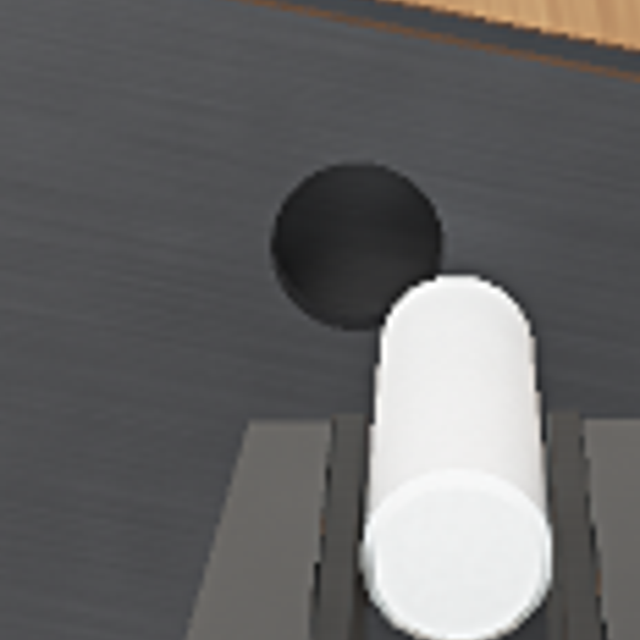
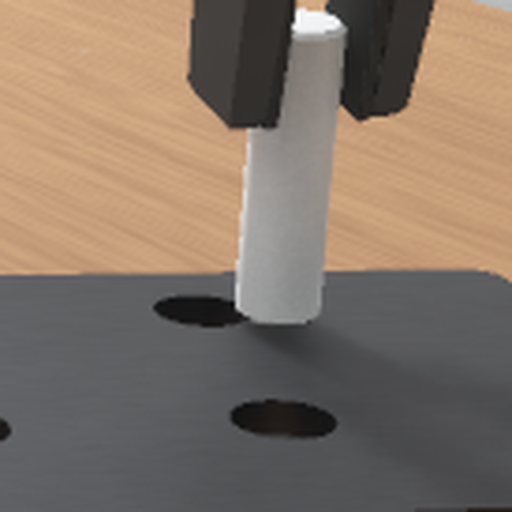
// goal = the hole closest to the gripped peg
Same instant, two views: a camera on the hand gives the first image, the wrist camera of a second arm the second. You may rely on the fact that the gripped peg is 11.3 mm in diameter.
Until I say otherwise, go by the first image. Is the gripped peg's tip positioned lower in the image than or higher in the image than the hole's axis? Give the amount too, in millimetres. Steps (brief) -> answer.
Tip at (456, 346), hole at (357, 247)
Gap along the axis ≈ 1.7 mm
Pushed straight in, it lands at (455, 340)
Its miss has a component of 93.5 px down in the image
Scale that way ≈ 12.84 px/mm
Offset = 93.5 / 12.84 = 7.3 mm
=> lower, 7.3 mm
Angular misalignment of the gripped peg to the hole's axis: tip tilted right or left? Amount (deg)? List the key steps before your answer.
Tip at (456, 346)
30 mm back along its center line: (457, 500)
If it were straight, that would be at (471, 471)
The difference has a component of 14.1 px left
At about 15.96 px/mm, that's 14.1 / 15.96 = 0.9 mm
Its rear end leans asin(0.9 / 30) = 2° that way, so its tip points right
=> right, 2°
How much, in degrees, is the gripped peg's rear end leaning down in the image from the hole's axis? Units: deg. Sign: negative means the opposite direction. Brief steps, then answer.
Tip at (456, 346)
30 mm back along its center line: (457, 500)
If it were straight, that would be at (471, 471)
The difference has a component of 29.1 px down in the image
At about 15.16 px/mm, that's 29.1 / 15.16 = 1.9 mm
Its rear end leans asin(1.9 / 30) = 4° that way, so its tip points up in the image
=> 4
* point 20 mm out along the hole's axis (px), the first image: (354, 313)
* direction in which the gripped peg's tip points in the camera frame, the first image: [0.01, -0.32, 0.95]
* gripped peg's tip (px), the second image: (276, 311)
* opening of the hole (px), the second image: (202, 310)
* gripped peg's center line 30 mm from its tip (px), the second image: (295, 94)
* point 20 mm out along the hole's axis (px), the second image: (212, 165)
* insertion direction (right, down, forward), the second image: [-0.06, 0.94, 0.32]
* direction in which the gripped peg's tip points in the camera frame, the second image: [-0.06, 0.92, 0.39]
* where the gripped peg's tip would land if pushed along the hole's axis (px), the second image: (275, 323)
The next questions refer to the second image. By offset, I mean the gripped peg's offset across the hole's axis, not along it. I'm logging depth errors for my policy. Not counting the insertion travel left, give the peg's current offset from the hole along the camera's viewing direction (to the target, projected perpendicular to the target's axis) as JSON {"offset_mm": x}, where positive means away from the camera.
{"offset_mm": -2.9}
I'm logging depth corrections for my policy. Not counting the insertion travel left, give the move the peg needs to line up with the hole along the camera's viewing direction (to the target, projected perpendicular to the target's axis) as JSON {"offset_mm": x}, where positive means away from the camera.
{"offset_mm": 2.9}
